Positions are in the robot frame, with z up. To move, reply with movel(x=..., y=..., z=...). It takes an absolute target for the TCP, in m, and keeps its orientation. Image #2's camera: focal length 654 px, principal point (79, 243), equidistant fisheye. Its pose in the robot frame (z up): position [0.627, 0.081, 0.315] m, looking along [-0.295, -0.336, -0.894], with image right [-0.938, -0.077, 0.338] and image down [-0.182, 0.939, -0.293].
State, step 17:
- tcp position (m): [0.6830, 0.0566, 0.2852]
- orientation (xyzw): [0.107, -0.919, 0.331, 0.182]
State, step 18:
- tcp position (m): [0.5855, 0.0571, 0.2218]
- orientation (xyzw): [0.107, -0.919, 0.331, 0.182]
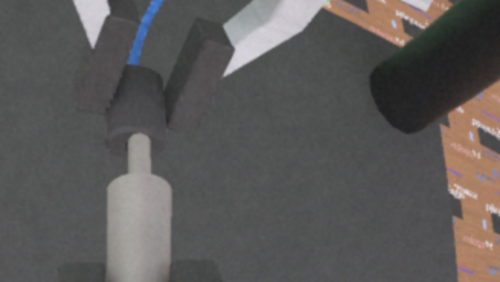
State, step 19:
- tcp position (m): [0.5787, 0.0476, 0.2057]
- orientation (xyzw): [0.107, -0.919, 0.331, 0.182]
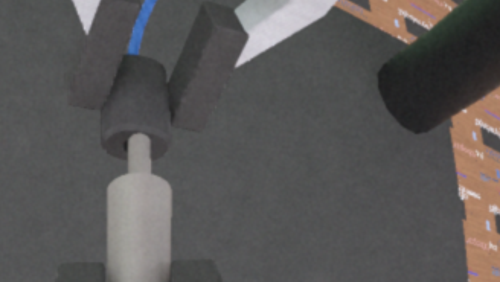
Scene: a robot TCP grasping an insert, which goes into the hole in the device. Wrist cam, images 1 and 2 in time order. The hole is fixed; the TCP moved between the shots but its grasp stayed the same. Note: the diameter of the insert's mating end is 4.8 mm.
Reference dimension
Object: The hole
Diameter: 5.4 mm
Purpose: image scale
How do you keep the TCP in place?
movel(x=0.5787, y=0.0476, z=0.2057)
